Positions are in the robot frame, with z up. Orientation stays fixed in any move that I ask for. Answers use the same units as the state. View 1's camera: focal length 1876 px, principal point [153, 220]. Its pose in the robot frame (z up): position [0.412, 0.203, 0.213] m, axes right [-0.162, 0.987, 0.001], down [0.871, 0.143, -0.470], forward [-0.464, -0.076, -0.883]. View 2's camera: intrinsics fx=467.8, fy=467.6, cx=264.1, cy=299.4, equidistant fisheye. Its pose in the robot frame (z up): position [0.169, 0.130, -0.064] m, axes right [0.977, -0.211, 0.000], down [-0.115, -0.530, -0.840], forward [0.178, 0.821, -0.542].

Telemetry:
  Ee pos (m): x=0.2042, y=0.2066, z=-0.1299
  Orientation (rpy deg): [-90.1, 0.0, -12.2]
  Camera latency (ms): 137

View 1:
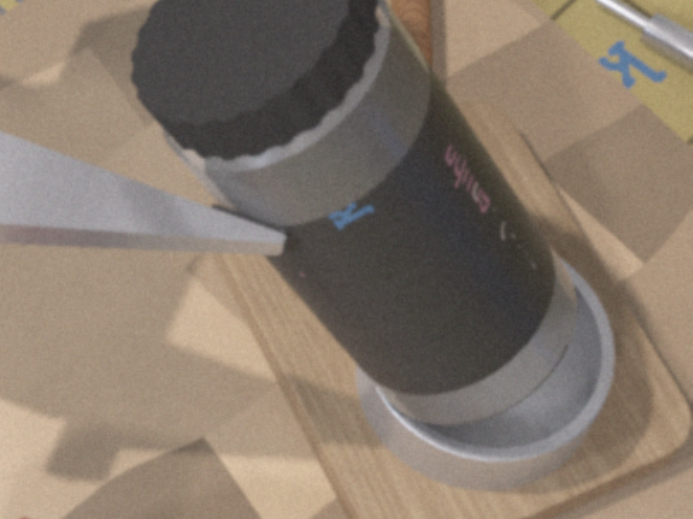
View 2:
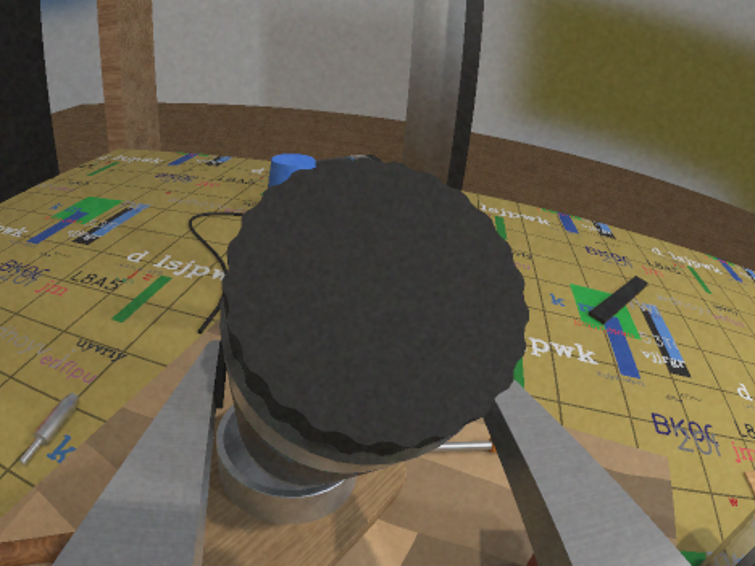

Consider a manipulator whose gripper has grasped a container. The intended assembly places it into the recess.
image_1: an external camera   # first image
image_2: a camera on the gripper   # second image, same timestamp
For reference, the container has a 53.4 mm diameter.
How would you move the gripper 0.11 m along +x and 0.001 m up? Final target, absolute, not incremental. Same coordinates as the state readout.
x=0.3142, y=0.2066, z=-0.1289
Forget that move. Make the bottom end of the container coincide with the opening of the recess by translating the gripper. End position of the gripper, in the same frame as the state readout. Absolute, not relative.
x=0.1996, y=0.2121, z=-0.1443
